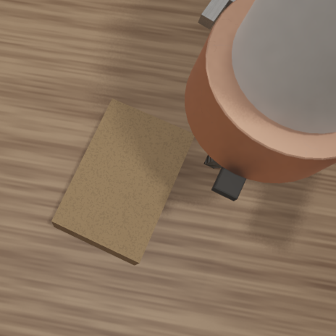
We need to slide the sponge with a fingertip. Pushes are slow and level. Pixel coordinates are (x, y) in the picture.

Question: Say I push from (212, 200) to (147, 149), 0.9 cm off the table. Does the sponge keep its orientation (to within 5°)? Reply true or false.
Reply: false
